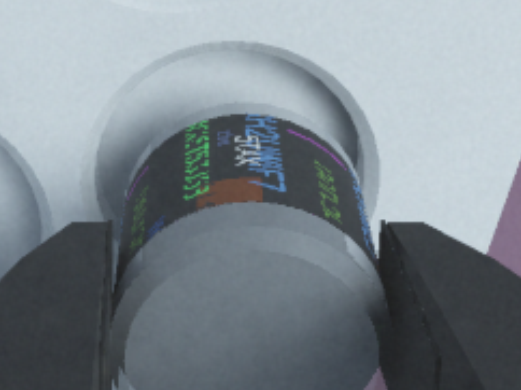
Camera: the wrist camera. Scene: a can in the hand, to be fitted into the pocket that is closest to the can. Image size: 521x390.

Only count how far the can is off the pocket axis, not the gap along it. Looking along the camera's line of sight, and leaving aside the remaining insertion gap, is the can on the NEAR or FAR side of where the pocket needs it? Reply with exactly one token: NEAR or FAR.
FAR

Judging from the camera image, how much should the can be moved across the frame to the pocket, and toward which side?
1 mm toward the left
